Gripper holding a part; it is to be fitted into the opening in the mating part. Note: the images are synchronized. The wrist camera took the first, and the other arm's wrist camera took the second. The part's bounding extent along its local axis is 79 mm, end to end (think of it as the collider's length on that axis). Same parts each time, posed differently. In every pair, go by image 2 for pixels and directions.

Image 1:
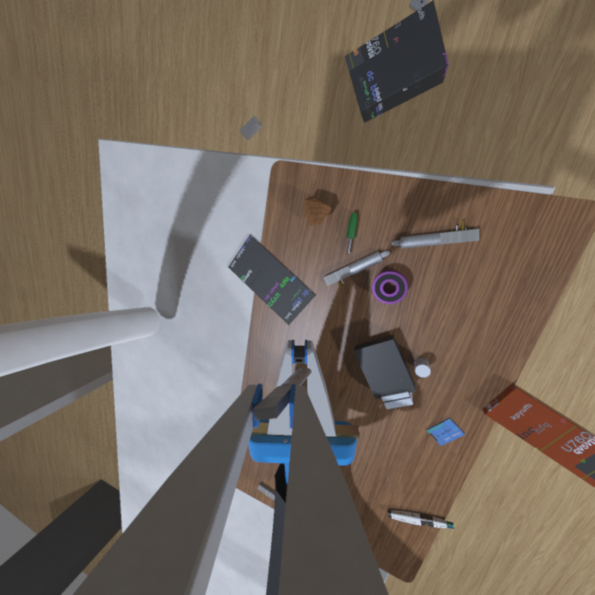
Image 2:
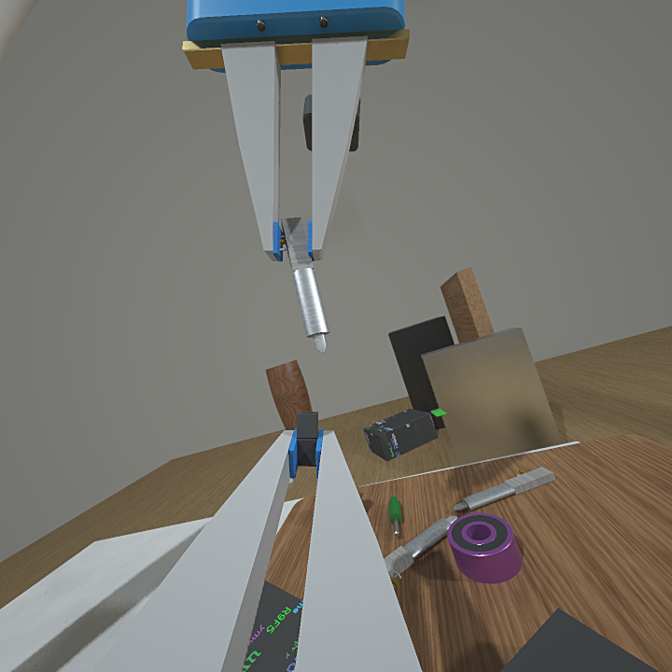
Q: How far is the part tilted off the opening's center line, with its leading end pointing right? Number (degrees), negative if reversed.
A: +12
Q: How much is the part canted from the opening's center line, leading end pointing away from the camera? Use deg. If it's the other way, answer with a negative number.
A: -16
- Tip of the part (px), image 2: (322, 352)
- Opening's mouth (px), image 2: (307, 412)
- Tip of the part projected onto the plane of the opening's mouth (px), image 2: (322, 408)

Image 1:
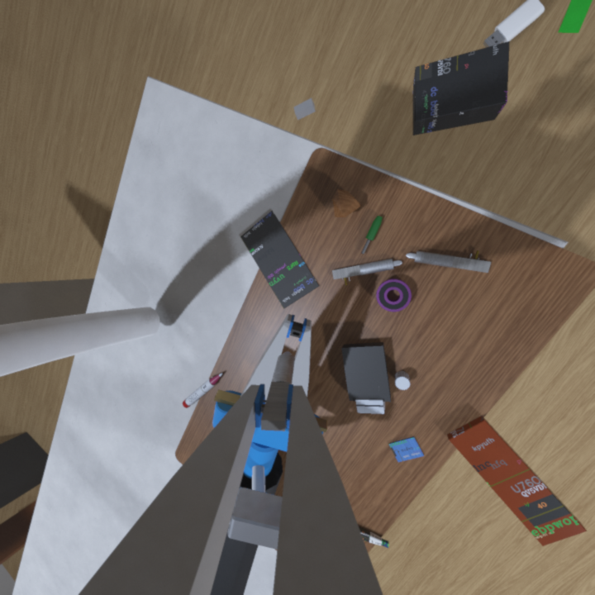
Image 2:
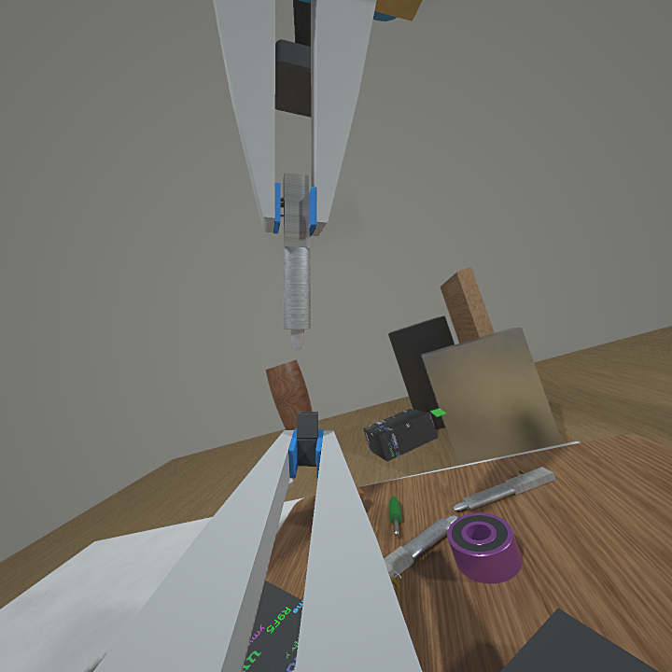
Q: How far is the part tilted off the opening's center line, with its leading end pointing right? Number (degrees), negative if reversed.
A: 0
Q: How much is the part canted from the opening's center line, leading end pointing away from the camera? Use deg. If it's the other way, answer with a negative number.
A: 0
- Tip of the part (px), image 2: (297, 350)
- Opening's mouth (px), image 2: (307, 412)
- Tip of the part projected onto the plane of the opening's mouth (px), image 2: (297, 415)

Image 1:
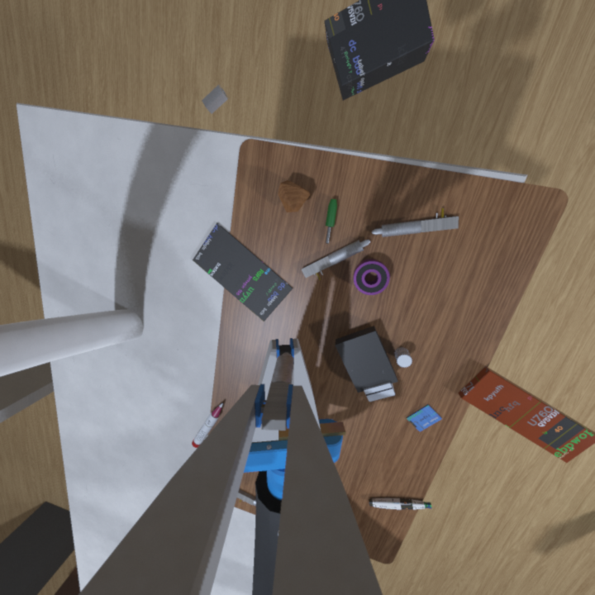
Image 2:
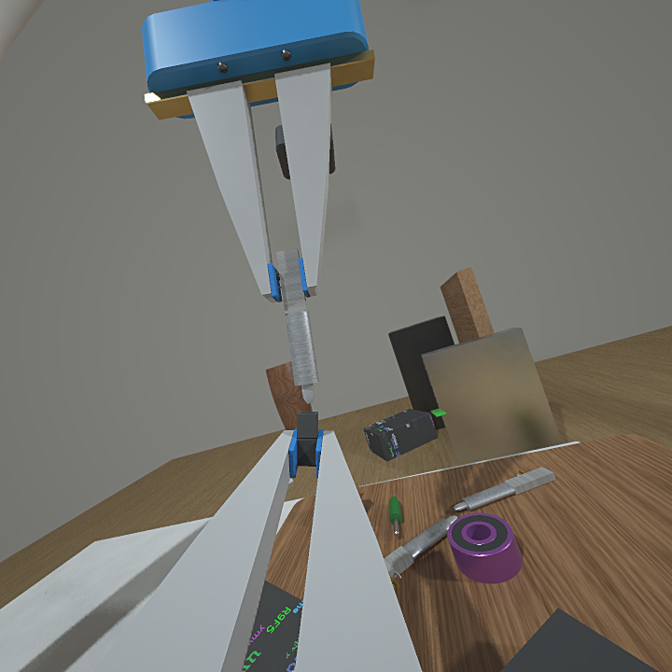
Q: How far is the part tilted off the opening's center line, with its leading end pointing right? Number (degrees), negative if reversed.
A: +8
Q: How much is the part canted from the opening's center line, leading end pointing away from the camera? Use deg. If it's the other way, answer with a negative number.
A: -6
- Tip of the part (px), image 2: (309, 403)
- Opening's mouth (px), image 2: (307, 412)
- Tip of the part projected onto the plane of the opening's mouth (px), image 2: (309, 408)

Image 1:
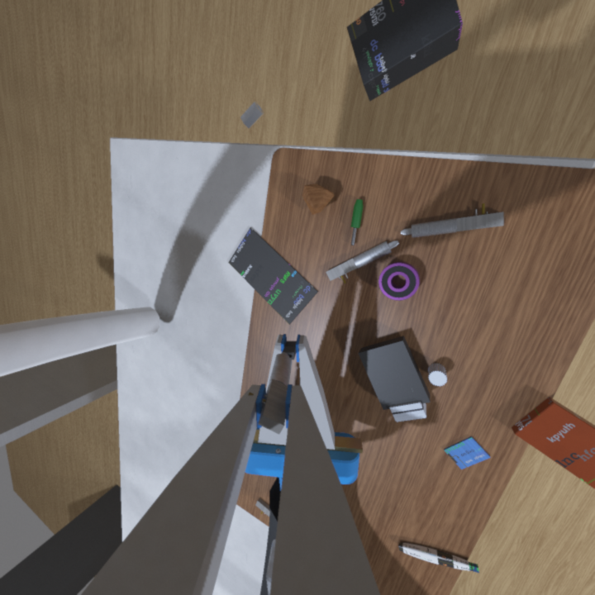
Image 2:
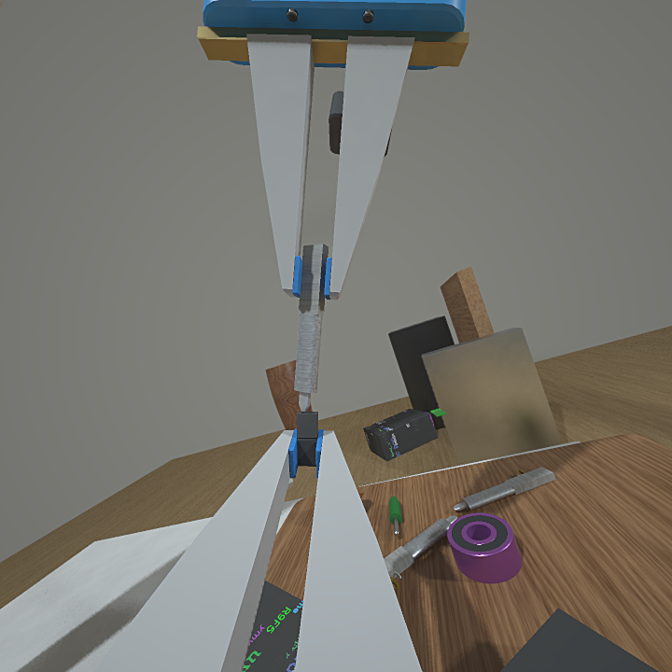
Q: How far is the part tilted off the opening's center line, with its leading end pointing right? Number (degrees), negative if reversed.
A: -4
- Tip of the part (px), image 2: (303, 411)
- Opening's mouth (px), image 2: (307, 412)
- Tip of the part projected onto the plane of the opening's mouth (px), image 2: (303, 411)

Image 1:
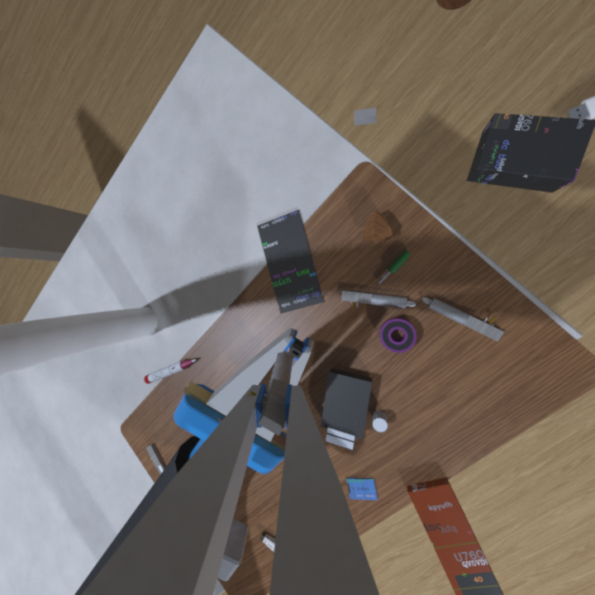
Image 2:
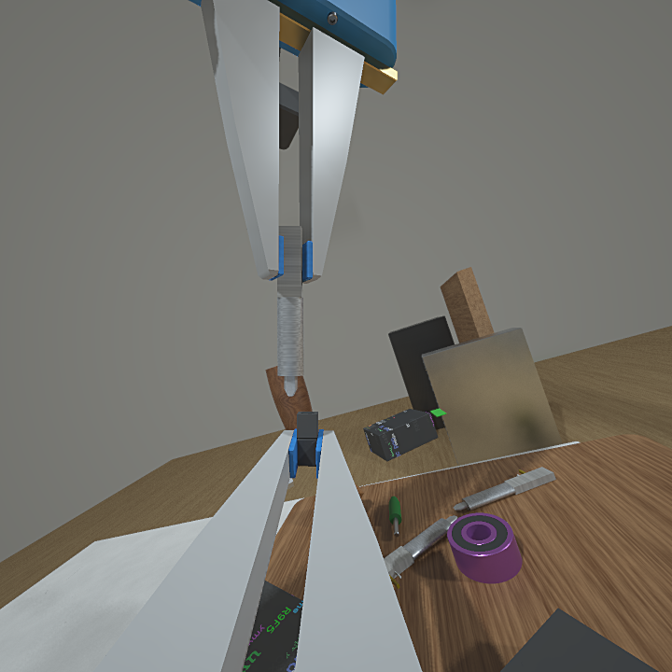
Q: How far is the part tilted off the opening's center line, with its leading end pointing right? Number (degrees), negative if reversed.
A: 0
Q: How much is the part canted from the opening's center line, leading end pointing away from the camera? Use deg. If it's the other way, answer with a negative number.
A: +1
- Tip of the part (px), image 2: (290, 395)
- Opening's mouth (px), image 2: (307, 412)
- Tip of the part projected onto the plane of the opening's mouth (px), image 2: (290, 412)

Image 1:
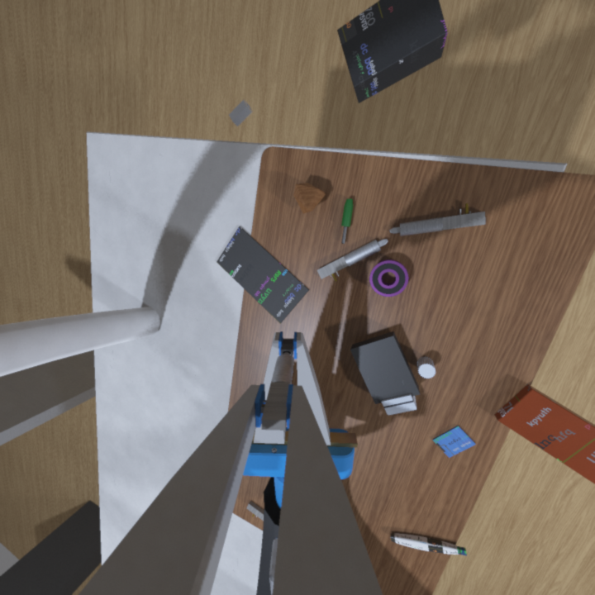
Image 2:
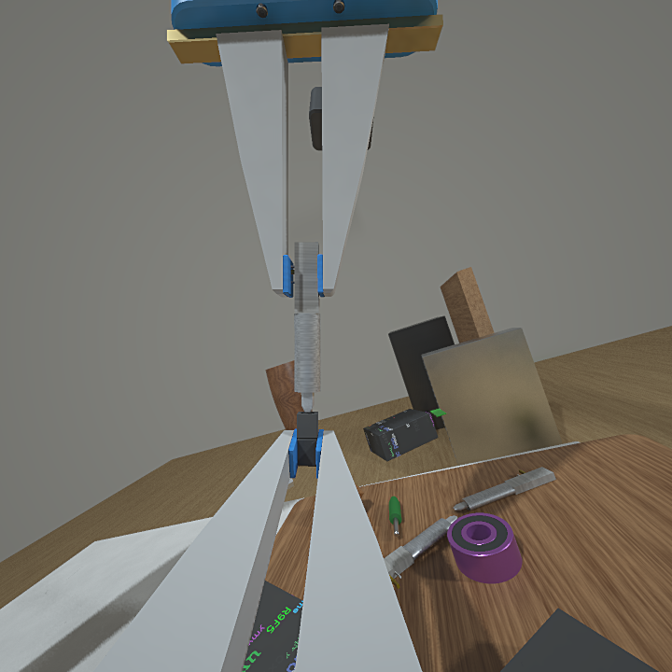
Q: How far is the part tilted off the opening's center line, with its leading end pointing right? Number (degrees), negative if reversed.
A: 0
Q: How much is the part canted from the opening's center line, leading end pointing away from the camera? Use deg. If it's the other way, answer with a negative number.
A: 0
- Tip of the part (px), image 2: (307, 411)
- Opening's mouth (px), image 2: (307, 412)
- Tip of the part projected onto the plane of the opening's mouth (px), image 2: (307, 412)
